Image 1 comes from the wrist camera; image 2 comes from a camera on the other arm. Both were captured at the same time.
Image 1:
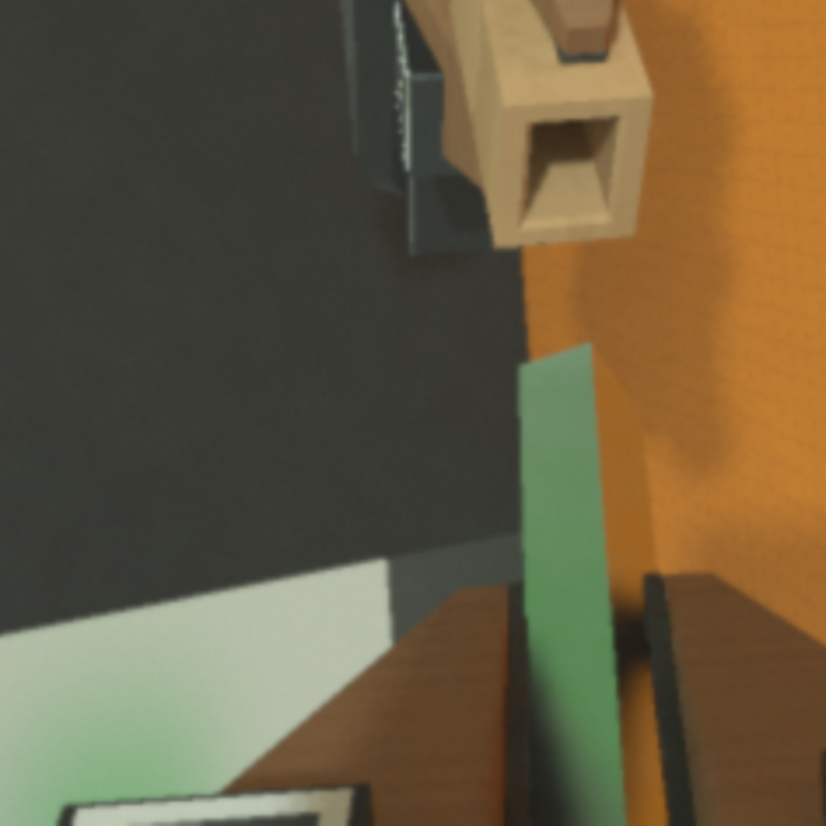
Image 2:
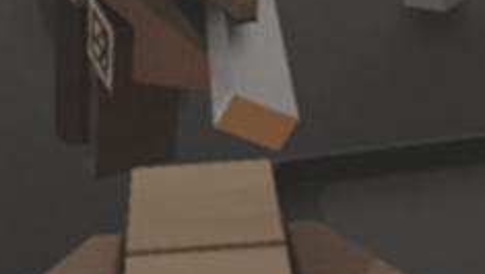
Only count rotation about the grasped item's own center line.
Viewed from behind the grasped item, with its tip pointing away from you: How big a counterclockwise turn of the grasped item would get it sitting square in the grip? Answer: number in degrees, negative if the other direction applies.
-22
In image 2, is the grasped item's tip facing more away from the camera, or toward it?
toward
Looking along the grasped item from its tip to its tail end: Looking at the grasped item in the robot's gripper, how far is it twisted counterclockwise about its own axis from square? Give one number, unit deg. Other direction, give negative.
-22
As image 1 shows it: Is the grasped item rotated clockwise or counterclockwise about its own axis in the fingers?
counterclockwise
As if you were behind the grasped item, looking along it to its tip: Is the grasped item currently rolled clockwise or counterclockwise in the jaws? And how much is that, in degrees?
22° counterclockwise
